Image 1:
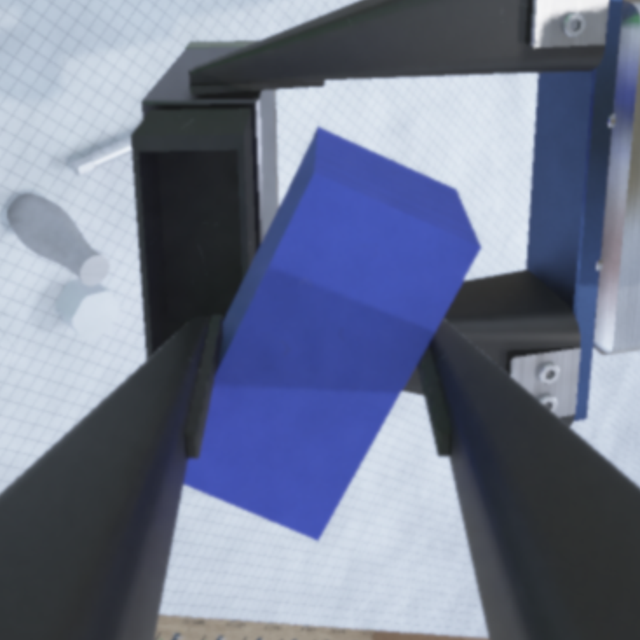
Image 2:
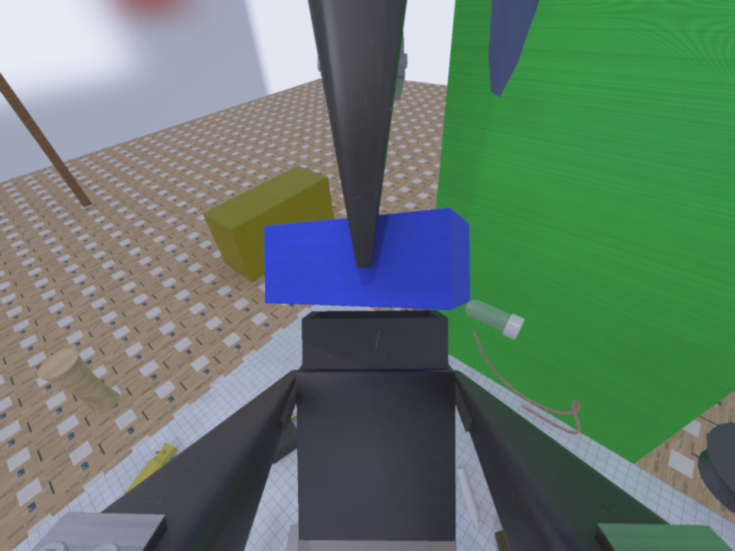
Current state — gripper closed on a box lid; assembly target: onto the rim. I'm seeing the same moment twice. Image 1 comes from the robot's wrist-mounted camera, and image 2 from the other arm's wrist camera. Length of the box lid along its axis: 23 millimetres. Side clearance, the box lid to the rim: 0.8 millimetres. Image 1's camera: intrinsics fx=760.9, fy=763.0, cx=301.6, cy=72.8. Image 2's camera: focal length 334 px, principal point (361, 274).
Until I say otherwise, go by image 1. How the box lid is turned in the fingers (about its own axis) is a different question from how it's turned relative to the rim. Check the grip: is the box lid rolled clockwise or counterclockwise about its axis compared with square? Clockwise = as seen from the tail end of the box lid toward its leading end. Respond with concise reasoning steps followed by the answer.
Across its leading end, its midline runs from (252, 261) to (385, 319)
Square in the fingers, that would run from (246, 290) to (393, 290)
So it's rolled about 26° clockwise
Final answer: Clockwise

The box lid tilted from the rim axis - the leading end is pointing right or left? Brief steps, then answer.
Leading end at (319, 290)
20 mm back along its center line: (316, 356)
If it were straight, that would be at (321, 357)
The difference has a component of 4.3 px left
At about 6.68 px/mm, that's 4.3 / 6.68 = 0.6 mm
Its tail end leans asin(0.6 / 20) = 2° that way, so its leading end points right
Final answer: Right

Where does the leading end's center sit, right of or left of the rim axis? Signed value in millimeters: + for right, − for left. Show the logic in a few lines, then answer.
Leading end at (319, 290), rim at (193, 262)
Gap along the axis ≈ 6.7 mm
Pushed straight on, it lands at (318, 272)
Its miss has a component of 125.5 px right
Scale that way ≈ 5.46 px/mm
Offset = 125.5 / 5.46 = 23.0 mm
Final answer: 23.0

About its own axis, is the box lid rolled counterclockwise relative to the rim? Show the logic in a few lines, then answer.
Across its leading end, its midline runs from (252, 261) to (385, 319)
Matched to the rim, that would run from (246, 290) to (393, 290)
So it's rolled about 26° clockwise
Final answer: No

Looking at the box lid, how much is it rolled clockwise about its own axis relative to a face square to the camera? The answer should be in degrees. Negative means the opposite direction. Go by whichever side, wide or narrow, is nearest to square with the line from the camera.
23
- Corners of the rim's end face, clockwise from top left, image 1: (130, 135), (243, 133), (252, 379), (147, 380)
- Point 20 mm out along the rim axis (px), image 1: (174, 320)
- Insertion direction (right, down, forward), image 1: [0.01, -0.22, 0.98]
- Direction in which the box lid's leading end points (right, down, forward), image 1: [0.04, -0.22, 0.98]
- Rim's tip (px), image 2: (374, 314)
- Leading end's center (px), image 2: (366, 302)
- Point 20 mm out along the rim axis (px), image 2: (373, 258)
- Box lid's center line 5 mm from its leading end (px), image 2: (366, 285)
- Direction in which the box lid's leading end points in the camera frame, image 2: [0.01, 1.00, -0.01]
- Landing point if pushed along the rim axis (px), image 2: (366, 325)

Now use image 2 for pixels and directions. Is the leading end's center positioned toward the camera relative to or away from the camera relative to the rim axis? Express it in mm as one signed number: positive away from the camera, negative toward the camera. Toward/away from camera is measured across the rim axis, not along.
-22.9

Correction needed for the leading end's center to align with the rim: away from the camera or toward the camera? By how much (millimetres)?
Away, 22.9 mm
